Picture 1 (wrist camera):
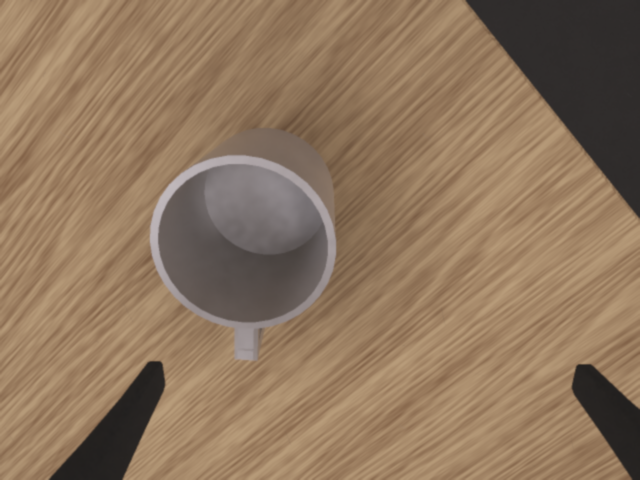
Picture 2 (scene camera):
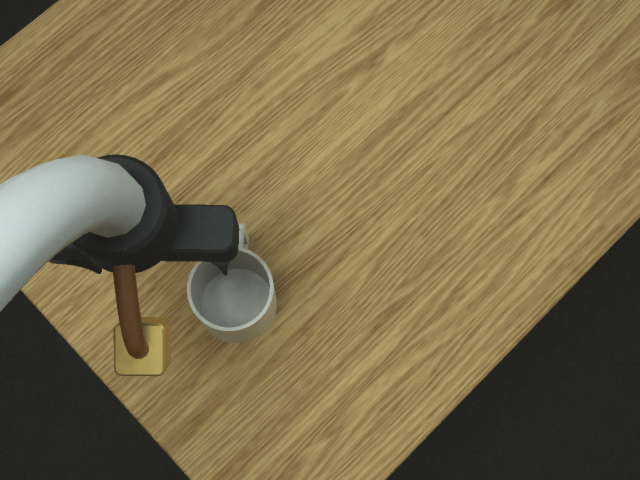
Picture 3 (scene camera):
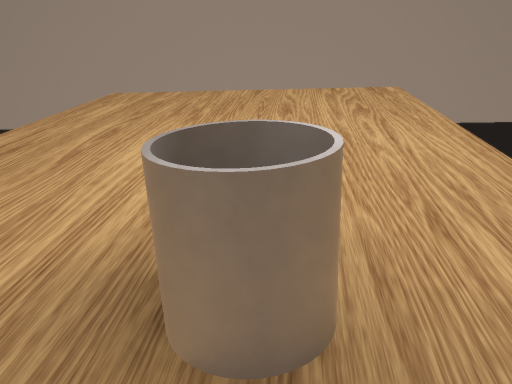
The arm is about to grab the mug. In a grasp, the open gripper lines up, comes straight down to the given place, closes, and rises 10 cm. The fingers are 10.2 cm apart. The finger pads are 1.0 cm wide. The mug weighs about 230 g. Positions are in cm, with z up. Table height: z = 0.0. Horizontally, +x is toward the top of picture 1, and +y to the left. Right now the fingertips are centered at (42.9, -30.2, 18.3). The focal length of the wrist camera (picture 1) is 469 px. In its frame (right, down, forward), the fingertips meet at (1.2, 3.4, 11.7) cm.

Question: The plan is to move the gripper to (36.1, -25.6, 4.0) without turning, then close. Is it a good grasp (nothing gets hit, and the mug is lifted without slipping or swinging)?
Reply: Yes.

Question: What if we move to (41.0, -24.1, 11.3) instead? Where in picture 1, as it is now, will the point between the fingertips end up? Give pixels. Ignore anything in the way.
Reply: (203, 306)
